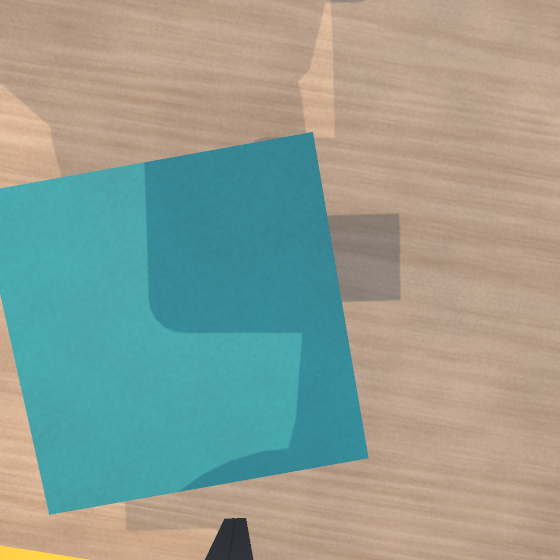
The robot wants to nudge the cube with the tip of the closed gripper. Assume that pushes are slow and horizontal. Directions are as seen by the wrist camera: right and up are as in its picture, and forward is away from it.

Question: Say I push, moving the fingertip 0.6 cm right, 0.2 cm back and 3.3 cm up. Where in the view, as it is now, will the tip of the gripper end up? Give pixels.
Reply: (266, 379)

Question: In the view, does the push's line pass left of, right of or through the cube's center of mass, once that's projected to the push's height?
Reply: Right of it

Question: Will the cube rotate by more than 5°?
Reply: Yes

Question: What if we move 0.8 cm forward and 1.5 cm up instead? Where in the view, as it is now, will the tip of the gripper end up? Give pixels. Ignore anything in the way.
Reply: (239, 449)

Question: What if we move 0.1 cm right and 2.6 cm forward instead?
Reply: (247, 484)
